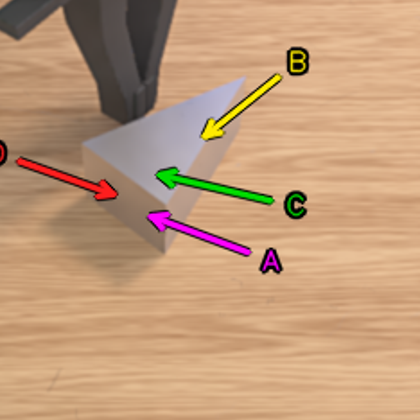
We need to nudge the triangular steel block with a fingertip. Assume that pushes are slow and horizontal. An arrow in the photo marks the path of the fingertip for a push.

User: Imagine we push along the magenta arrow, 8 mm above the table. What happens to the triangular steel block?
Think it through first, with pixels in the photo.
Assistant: The push goes from (247, 252) to (151, 216).
In the photo, it goes mostly left.
The center of mass is at (165, 166). Projected to the push's height, it's at (165, 178).
The push's line passes below the center of mass.
Pushing left, below the center of mass, turns it clockwise.
Answer: It slides, and turns clockwise by about 30° (seen from above).
